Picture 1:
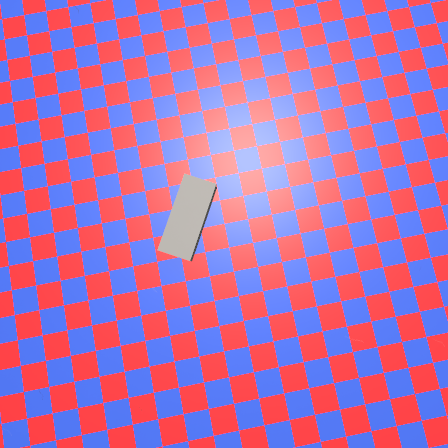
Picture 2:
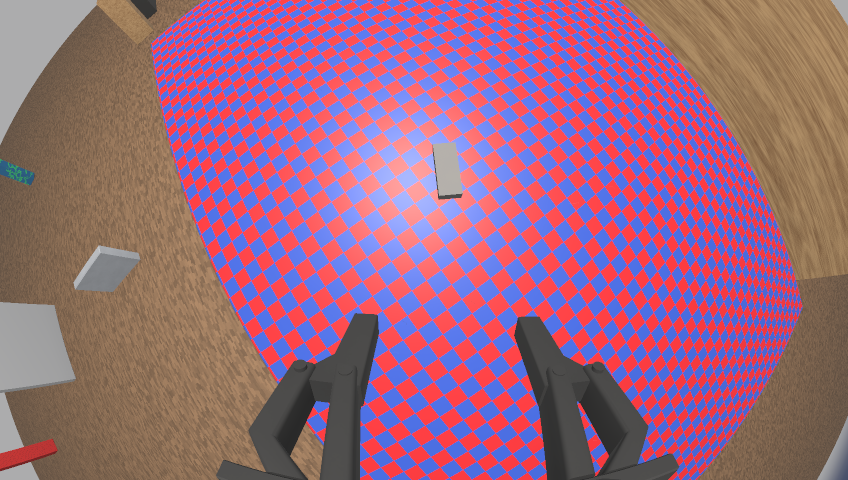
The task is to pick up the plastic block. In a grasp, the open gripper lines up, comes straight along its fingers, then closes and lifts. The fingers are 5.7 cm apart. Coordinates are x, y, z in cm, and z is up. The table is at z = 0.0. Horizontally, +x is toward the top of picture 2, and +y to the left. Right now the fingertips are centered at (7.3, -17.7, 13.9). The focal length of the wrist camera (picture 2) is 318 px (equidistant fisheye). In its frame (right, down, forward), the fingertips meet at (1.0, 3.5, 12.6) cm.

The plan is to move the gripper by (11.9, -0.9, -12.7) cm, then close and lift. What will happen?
It's held firmly, and lifts cleanly.

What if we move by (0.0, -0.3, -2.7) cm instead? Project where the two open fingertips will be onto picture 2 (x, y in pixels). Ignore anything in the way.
(392, 319) and (506, 320)

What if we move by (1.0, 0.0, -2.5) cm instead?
(385, 299) and (501, 301)
